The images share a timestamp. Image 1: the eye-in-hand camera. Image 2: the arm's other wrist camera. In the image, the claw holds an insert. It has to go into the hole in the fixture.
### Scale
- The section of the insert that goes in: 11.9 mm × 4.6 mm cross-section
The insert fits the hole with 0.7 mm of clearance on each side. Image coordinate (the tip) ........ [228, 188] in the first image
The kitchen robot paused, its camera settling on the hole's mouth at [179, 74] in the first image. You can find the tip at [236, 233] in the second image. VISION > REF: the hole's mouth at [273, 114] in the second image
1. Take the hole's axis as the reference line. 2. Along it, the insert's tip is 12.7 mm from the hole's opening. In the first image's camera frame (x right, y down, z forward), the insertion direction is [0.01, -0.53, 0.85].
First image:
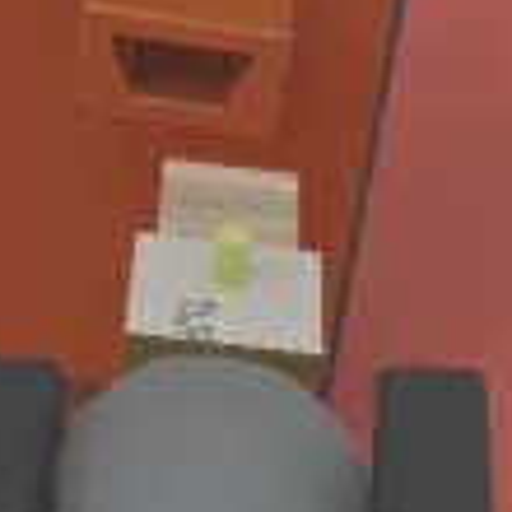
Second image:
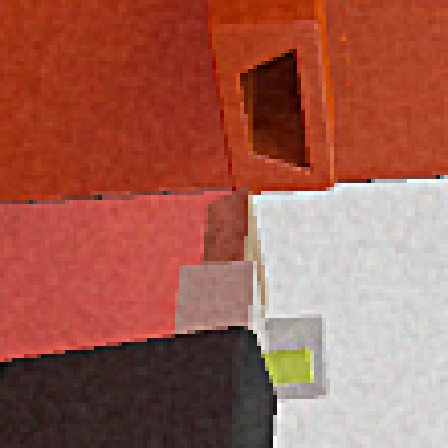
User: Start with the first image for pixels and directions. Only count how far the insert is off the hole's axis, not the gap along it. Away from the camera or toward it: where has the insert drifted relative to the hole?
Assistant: Away from it

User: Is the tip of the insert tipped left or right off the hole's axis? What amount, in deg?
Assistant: left, 2 degrees

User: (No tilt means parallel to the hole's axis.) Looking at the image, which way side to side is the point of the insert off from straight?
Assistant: Left

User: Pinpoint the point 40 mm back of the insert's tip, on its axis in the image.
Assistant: [216, 445]

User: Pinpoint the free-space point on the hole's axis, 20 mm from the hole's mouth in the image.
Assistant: [163, 177]

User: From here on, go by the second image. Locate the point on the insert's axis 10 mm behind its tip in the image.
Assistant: [232, 295]

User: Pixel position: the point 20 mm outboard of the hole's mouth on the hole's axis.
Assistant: [269, 222]

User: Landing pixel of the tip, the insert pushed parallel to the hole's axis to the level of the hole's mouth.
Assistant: [240, 165]

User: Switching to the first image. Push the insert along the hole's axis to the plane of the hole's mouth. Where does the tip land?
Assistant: [234, 122]
